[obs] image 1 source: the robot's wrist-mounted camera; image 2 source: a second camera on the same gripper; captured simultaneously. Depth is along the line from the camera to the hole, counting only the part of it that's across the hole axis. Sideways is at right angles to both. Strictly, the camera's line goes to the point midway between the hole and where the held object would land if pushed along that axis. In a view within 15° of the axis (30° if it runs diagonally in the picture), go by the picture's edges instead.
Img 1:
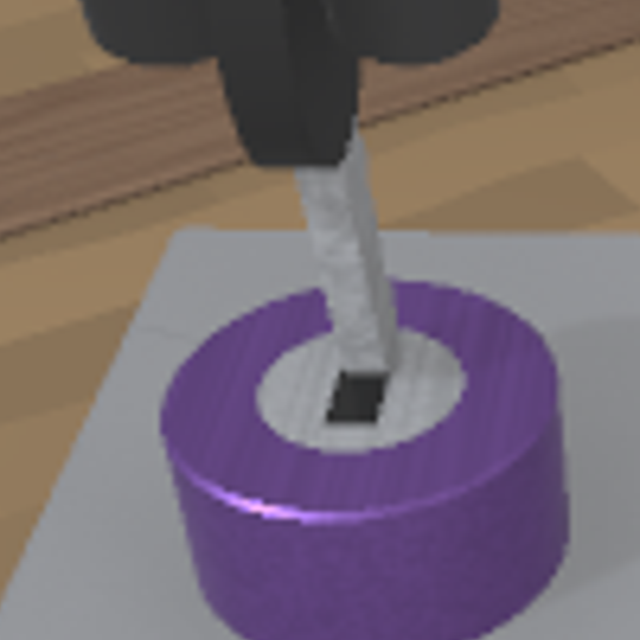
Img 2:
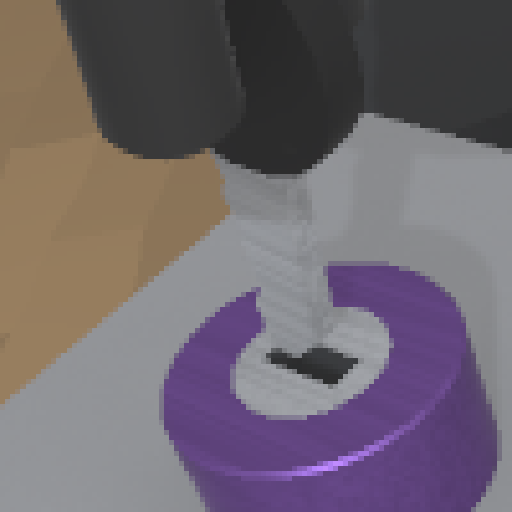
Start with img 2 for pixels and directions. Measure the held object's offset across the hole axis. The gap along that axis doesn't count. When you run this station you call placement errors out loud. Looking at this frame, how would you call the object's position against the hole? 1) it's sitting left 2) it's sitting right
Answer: 1
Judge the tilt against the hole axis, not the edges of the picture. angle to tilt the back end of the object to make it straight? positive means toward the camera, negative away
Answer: -10°
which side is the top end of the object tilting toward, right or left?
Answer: right
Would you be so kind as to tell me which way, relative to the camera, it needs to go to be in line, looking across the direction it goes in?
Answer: Toward the camera
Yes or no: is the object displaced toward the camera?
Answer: No
